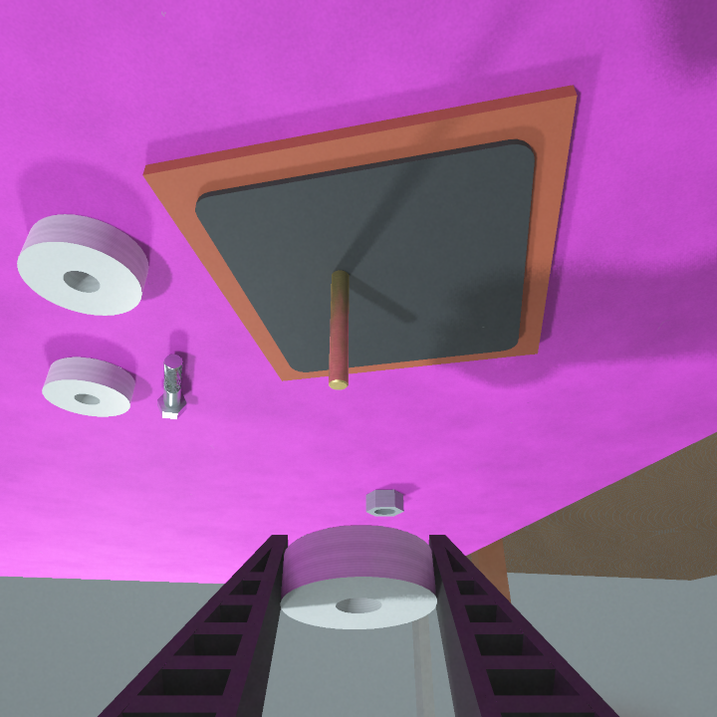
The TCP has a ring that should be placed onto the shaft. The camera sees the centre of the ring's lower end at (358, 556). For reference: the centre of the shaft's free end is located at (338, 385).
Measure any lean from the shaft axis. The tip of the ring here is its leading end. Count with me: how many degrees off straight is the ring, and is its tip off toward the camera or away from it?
11 degrees, away from the camera.

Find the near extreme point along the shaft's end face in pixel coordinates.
(338, 381)

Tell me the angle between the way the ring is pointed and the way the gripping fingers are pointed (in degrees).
34 degrees

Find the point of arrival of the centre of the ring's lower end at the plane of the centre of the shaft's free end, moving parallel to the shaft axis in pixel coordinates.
(357, 389)

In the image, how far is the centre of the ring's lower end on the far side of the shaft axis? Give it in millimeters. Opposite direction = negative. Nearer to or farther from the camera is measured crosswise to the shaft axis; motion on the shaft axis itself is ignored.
+2.0

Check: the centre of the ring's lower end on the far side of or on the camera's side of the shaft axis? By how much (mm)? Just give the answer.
Far side, 2.0 mm

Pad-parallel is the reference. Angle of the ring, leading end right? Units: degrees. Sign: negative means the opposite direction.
-1

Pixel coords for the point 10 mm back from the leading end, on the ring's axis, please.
(358, 596)

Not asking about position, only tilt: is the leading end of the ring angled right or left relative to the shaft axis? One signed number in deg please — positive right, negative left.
-1

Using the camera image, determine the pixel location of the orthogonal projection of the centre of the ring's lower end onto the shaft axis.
(335, 555)

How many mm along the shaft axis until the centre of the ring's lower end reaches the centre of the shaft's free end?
49.4 mm
